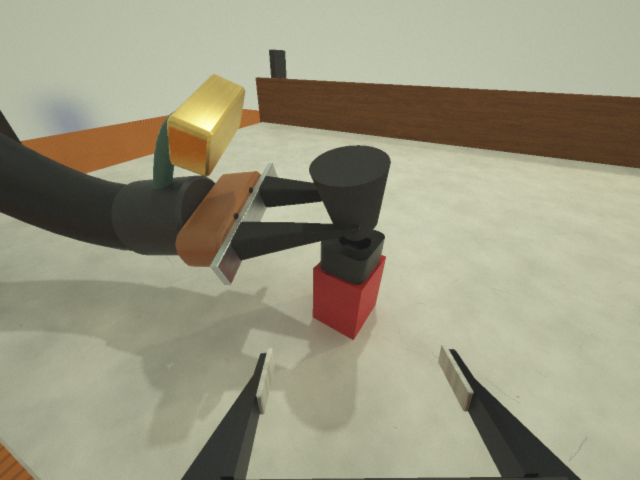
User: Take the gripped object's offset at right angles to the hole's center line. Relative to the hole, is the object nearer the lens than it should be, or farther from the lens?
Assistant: Nearer
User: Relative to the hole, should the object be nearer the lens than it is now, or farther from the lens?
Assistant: Farther
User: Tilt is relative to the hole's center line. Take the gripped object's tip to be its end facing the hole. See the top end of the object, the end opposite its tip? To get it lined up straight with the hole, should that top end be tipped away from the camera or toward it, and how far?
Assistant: Away from the camera, 12.3 degrees.
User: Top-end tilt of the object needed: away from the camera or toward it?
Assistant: The top end needs tilting 12.3° away from the camera.
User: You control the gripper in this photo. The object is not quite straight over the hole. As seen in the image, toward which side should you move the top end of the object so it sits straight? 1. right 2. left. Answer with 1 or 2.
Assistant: 1
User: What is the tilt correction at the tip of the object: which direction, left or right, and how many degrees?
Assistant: Left, 9.7°
